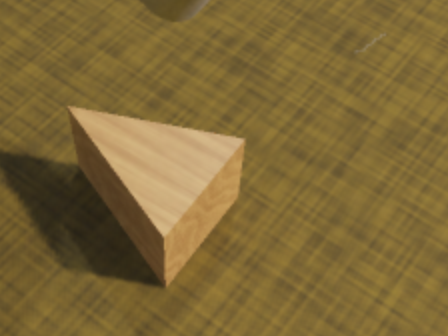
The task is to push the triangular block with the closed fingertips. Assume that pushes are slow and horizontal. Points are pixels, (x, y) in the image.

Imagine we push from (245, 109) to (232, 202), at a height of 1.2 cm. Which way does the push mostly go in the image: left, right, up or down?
down

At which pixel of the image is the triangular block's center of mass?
(159, 188)

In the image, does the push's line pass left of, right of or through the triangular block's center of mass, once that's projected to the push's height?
Right of it

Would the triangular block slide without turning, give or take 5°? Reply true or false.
false
